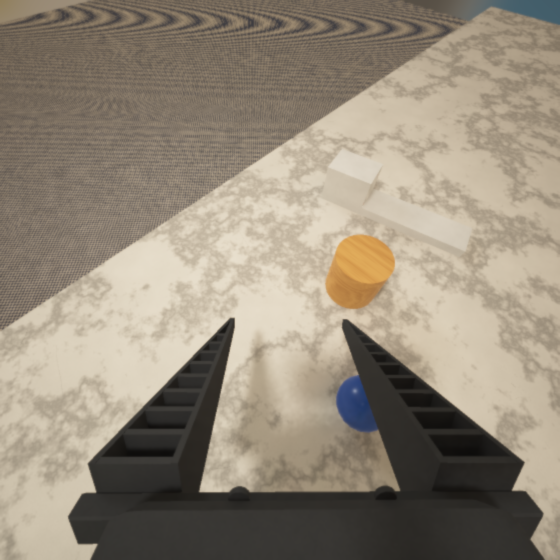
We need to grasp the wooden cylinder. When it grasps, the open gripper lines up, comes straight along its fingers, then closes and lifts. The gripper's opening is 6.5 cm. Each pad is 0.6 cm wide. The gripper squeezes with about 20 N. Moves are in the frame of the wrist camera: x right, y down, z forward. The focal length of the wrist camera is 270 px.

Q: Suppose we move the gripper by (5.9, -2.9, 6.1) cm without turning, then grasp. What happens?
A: It's held firmly, and lifts cleanly.

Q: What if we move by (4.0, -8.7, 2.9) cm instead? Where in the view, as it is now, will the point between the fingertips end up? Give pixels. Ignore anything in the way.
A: (343, 194)

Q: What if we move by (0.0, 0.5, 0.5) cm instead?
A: (288, 329)
